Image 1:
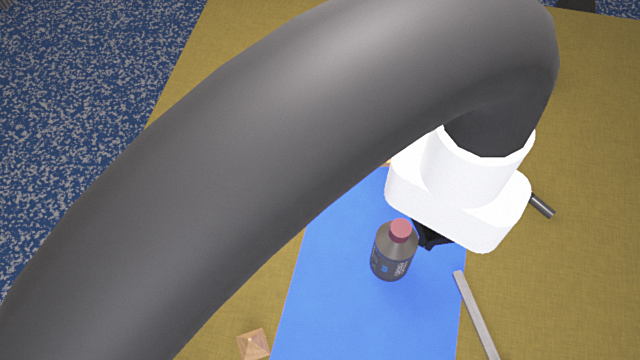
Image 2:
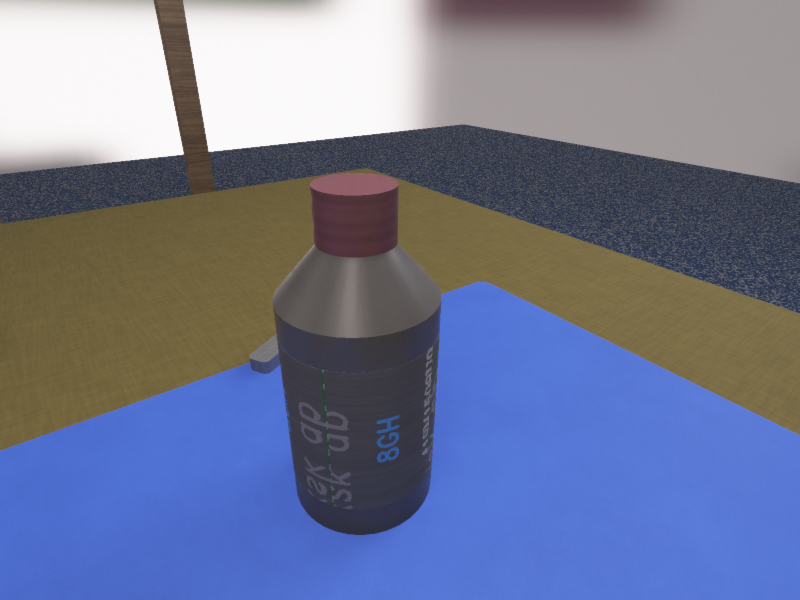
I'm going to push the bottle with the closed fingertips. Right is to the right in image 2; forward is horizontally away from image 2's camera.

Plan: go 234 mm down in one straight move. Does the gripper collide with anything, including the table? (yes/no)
yes
